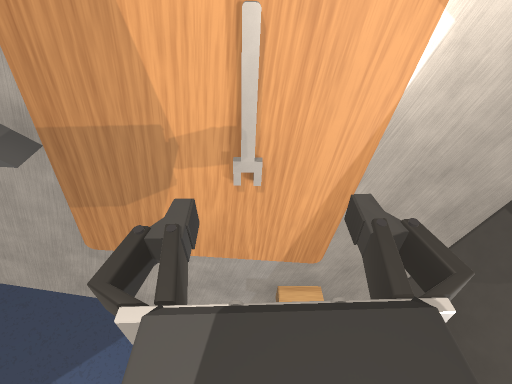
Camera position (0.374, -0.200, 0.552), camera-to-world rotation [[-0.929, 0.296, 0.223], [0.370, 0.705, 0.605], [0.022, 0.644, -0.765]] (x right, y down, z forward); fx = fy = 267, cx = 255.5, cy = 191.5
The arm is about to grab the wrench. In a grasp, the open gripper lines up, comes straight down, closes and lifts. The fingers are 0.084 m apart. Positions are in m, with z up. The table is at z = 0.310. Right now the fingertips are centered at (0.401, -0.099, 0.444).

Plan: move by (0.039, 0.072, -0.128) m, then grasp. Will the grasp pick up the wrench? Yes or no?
Yes

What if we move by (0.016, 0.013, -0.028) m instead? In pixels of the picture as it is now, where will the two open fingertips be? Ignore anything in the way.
(192, 201) and (315, 198)

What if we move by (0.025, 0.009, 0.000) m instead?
(168, 232) and (308, 228)

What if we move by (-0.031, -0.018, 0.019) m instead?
(231, 193) and (422, 188)

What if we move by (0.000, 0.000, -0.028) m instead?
(203, 180) and (334, 177)
